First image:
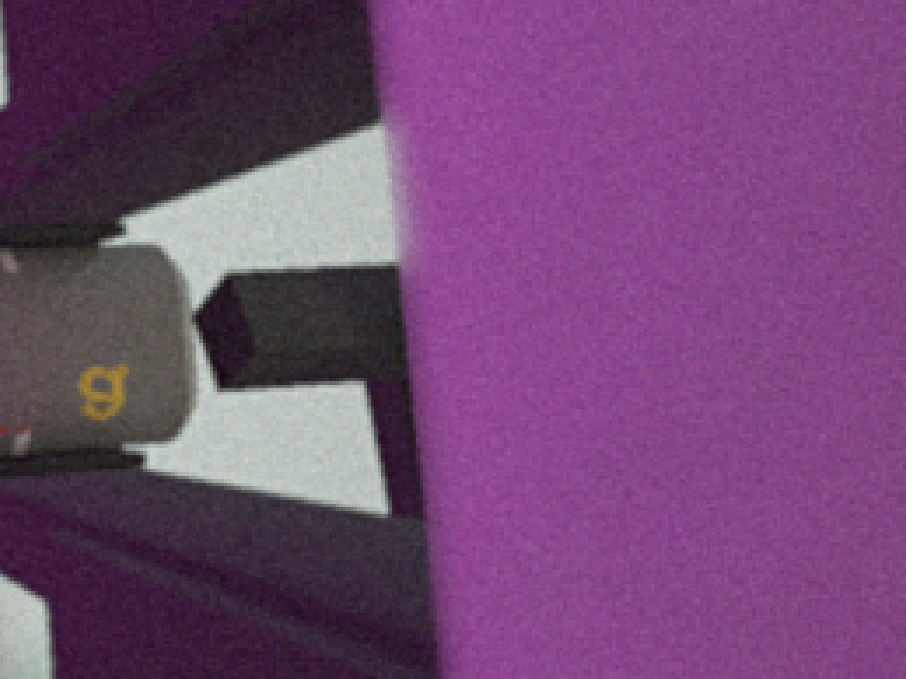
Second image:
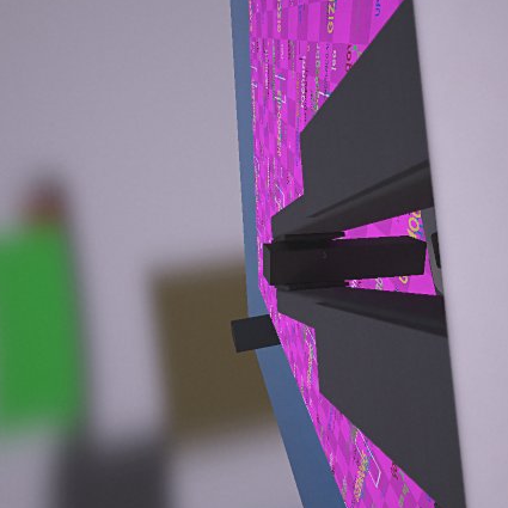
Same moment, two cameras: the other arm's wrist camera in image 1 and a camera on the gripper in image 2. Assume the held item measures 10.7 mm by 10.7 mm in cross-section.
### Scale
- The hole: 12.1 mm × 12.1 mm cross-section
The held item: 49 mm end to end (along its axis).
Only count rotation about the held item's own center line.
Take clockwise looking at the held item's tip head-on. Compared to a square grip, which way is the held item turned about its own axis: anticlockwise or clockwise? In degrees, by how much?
17.8° anticlockwise
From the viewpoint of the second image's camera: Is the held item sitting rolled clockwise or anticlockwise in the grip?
clockwise
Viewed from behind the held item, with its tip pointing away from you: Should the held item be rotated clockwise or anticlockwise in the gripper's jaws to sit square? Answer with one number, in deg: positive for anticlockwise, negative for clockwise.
17.8
